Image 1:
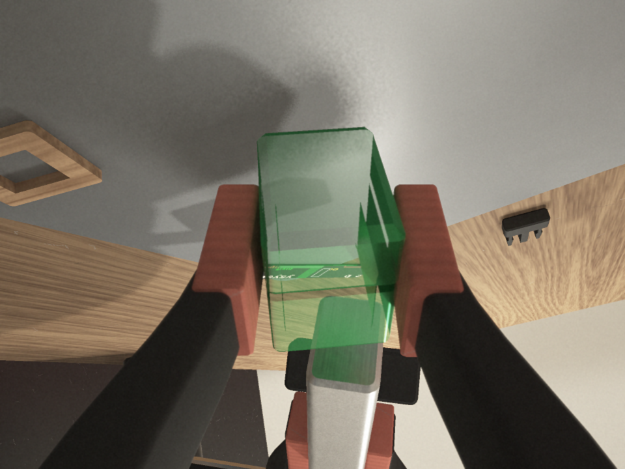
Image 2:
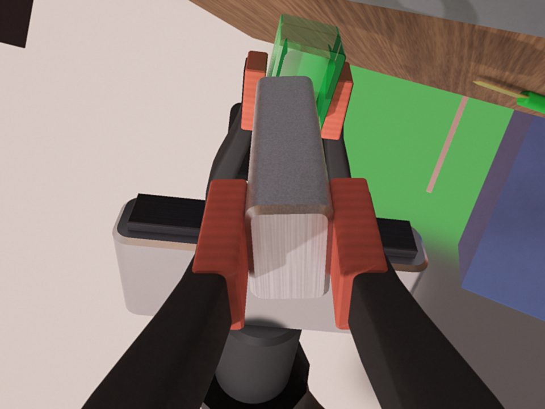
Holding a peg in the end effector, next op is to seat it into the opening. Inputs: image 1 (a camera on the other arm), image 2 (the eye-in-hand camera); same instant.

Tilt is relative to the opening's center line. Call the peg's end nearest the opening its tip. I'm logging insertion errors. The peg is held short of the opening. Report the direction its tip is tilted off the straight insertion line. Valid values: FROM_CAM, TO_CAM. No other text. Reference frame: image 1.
TO_CAM
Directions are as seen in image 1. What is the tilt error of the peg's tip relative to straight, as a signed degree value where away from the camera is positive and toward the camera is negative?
-1.9°
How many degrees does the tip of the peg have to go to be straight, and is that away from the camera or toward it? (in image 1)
1.9°, away from the camera
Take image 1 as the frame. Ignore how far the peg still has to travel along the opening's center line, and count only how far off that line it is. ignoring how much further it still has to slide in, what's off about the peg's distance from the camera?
it's too far
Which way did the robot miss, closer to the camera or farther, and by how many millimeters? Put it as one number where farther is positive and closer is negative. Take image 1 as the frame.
+0.7 mm
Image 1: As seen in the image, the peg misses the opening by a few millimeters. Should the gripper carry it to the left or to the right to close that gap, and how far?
To the left, 5.5 mm
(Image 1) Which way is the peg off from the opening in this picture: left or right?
right
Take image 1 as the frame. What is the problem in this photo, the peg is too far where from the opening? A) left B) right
B
